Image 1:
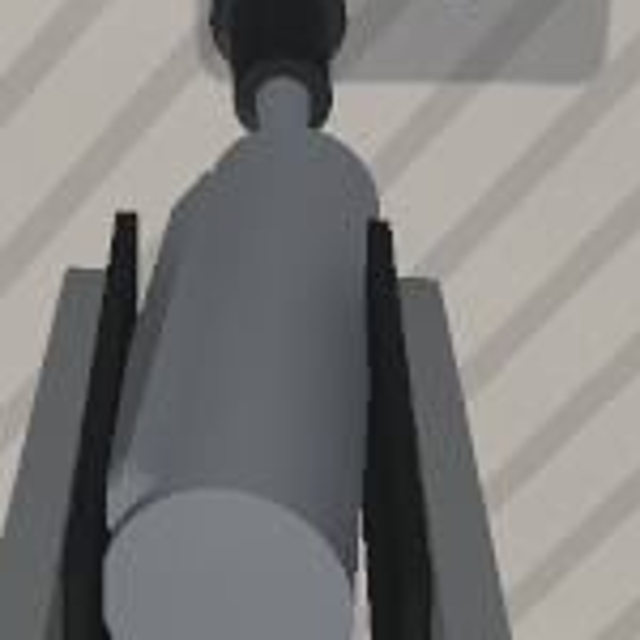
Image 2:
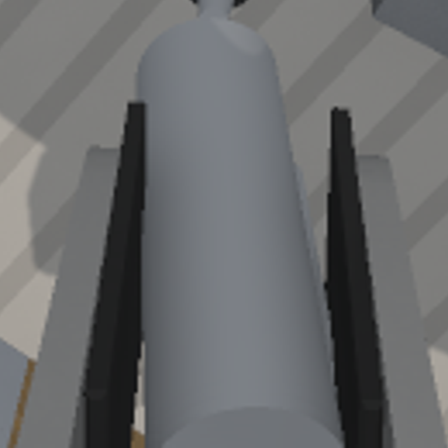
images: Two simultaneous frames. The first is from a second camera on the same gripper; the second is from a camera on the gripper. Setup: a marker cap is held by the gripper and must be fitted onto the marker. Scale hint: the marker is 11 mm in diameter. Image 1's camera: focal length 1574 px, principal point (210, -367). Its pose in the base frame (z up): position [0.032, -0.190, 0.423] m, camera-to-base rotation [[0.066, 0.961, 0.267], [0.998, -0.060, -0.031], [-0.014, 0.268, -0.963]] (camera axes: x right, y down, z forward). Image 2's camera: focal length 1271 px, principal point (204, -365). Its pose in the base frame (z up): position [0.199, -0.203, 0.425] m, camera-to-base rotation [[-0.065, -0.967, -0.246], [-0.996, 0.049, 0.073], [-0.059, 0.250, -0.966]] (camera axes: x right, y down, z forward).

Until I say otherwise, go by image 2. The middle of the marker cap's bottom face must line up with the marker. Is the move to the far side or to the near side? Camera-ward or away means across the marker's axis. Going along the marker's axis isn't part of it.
near side
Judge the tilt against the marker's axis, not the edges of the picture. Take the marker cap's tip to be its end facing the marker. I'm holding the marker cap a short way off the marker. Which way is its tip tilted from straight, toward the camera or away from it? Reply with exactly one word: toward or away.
toward
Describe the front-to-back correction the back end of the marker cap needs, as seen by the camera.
Leaning toward the camera
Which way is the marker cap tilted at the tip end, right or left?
Left
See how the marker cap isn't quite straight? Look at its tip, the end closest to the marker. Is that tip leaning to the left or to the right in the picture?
Left
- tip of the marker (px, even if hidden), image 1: (286, 162)
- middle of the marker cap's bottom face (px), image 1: (292, 204)
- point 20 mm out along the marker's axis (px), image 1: (293, 307)
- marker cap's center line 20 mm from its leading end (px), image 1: (269, 341)
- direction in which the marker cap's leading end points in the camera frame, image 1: [0.14, -0.17, 0.98]
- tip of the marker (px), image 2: (213, 20)
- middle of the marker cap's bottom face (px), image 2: (206, 75)
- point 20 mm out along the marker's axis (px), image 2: (203, 128)
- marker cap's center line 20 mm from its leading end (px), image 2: (221, 216)
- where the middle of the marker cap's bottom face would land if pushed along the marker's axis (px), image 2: (211, 31)
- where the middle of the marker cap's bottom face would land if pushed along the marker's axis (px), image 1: (289, 148)
